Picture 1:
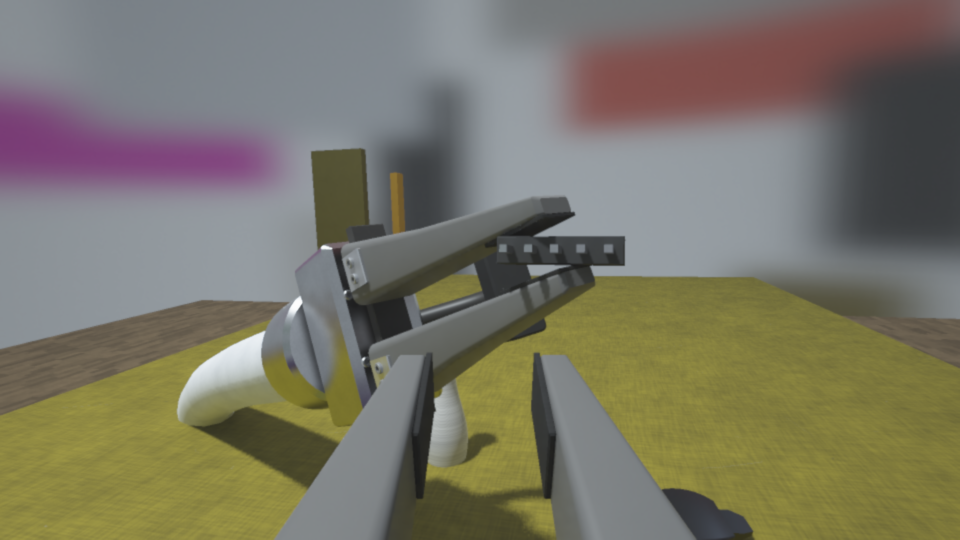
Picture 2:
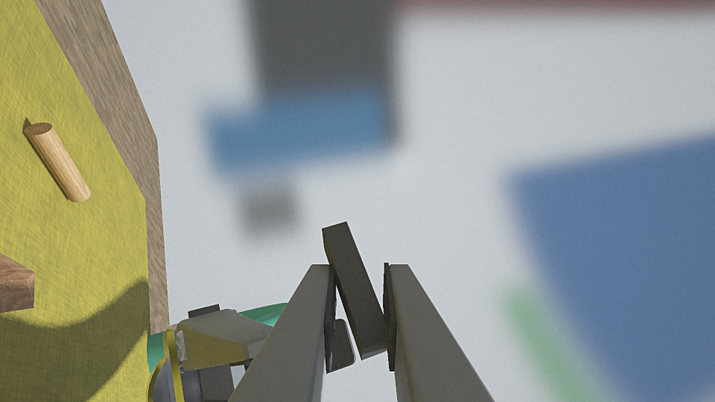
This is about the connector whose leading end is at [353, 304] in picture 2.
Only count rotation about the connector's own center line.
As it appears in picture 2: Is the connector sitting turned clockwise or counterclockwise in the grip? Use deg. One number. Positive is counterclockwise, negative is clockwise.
+20
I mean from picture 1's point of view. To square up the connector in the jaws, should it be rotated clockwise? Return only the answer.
No
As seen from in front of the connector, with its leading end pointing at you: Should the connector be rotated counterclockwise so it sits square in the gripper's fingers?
Yes
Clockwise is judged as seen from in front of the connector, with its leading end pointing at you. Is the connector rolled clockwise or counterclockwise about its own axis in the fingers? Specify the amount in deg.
Clockwise, 20°
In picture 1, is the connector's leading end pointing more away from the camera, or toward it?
Toward
